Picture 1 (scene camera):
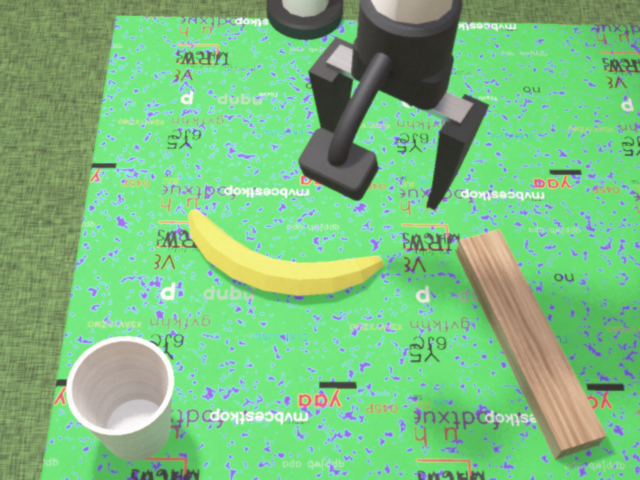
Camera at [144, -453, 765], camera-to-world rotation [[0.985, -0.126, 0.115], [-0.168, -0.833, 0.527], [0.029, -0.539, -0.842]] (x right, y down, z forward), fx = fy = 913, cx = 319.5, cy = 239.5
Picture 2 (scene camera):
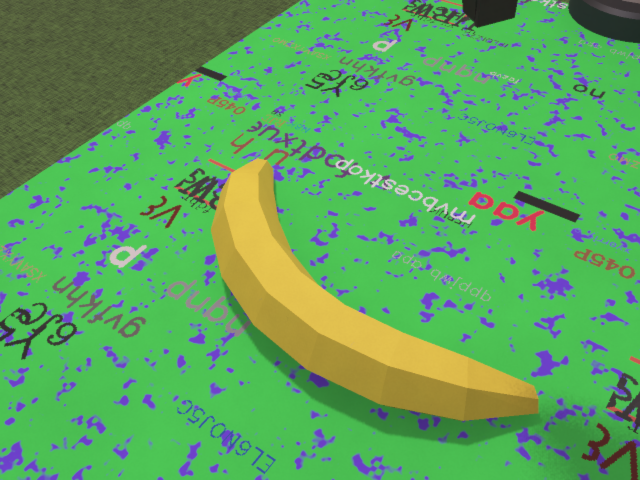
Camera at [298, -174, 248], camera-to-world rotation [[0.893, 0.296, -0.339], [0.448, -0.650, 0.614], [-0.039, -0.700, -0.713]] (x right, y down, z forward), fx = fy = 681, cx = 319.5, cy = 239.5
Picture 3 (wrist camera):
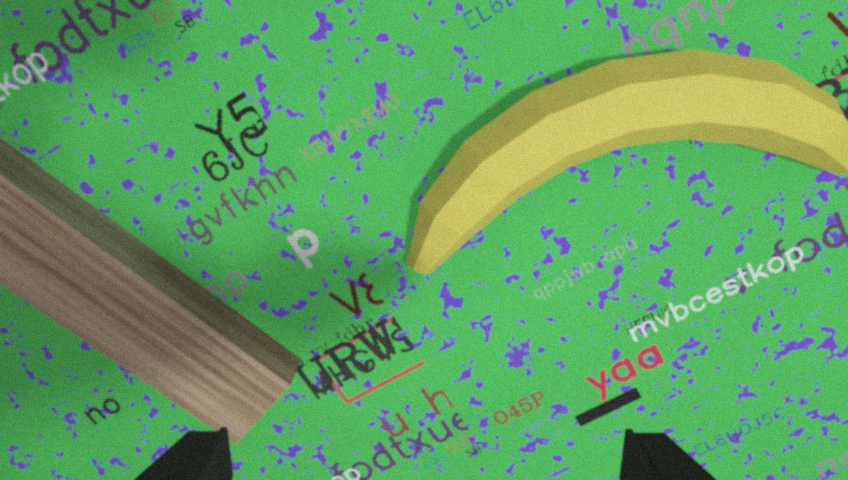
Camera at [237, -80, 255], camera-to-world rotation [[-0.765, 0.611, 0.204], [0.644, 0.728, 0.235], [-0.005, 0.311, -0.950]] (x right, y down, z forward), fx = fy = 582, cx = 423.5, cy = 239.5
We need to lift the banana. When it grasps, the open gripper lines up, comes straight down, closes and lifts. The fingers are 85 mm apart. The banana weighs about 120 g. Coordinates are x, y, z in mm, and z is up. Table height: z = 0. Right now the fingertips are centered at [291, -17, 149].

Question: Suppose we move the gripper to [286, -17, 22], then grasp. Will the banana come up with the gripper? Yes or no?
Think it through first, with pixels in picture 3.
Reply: Open fingertips: [334, 246] and [535, 246]
Their height above the table: 22 mm
Way in: clear.
The fingers overlap it by 2 mm from their tips.
They only catch its edge, so the first finger pushes it aside.
Answer: No

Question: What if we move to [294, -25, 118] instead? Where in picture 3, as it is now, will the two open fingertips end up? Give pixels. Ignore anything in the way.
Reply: [239, 361] and [558, 362]

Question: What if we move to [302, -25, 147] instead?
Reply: [172, 444] and [554, 445]
